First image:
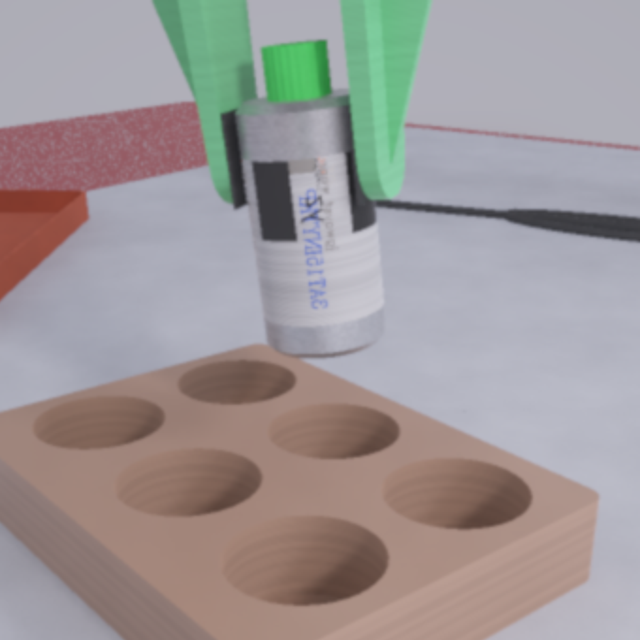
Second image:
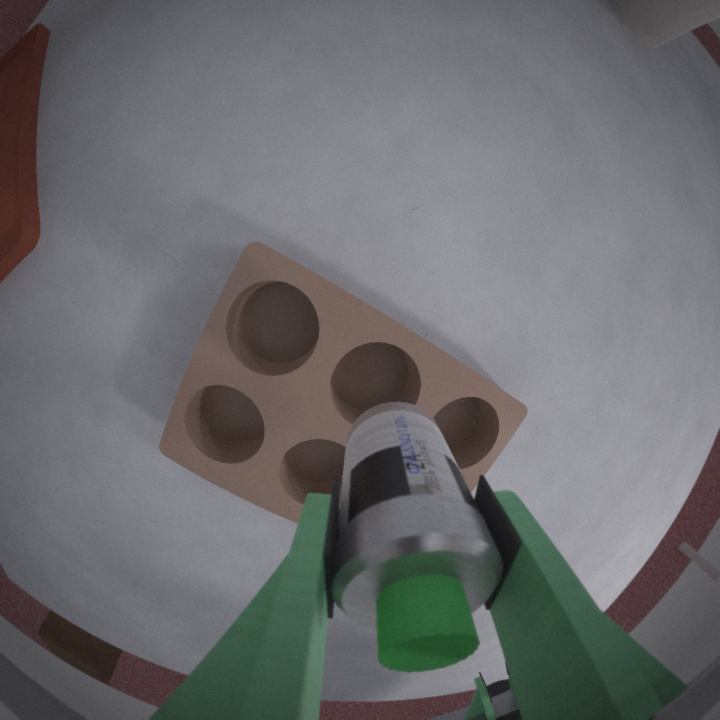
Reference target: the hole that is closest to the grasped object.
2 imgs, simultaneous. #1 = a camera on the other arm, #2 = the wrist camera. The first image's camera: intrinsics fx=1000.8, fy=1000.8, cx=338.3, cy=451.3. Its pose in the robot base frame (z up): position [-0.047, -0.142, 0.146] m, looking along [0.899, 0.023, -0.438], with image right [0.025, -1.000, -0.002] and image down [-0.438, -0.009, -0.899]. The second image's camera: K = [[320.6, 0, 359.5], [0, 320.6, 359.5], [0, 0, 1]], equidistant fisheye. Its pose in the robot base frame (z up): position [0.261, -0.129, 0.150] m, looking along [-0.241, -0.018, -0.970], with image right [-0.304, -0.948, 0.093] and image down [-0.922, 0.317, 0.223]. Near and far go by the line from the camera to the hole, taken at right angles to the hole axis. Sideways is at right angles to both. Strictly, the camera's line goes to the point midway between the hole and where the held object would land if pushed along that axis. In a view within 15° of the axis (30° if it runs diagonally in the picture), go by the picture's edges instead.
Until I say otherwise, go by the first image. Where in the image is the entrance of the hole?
(333, 429)

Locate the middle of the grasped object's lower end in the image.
(327, 341)

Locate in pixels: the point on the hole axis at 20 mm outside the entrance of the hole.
(333, 365)

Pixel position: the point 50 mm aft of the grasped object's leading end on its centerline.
(305, 148)

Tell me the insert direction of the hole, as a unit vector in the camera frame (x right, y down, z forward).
[0.00, 0.90, 0.44]

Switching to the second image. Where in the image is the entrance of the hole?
(376, 387)

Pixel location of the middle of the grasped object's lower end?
(393, 443)

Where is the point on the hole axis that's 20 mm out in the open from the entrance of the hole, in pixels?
(384, 404)

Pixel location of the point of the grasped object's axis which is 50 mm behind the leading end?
(413, 553)

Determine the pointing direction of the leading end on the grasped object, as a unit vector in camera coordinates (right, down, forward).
[0.01, -0.23, 0.97]

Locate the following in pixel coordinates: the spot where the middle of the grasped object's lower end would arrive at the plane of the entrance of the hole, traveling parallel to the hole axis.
(379, 409)

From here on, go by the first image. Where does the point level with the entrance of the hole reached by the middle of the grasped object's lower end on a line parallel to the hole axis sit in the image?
(327, 444)

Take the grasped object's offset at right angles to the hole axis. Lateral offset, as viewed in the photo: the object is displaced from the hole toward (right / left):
Left

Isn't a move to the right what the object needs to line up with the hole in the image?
Yes

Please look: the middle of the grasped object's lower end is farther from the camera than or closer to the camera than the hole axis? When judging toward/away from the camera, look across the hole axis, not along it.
Closer

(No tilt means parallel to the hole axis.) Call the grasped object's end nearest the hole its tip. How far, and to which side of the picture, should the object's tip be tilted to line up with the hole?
6° to the left

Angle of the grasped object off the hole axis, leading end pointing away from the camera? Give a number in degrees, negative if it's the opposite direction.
-2
